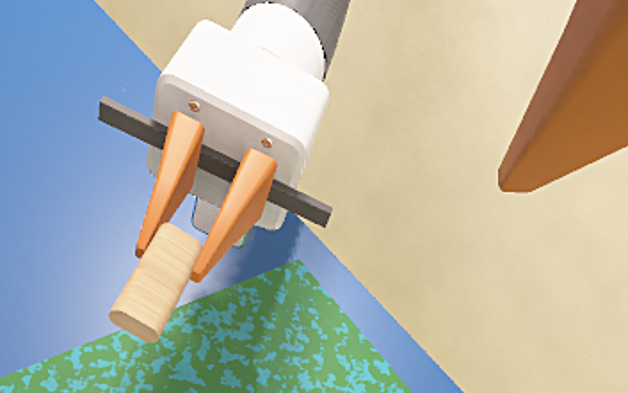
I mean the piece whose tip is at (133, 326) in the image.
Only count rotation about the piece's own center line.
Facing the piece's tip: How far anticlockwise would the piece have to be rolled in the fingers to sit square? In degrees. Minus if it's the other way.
13

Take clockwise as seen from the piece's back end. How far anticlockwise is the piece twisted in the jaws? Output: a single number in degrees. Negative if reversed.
13

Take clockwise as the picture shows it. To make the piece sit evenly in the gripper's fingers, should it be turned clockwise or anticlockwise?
Anticlockwise

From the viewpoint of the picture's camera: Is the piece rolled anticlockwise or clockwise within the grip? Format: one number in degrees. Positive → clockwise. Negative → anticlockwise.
13
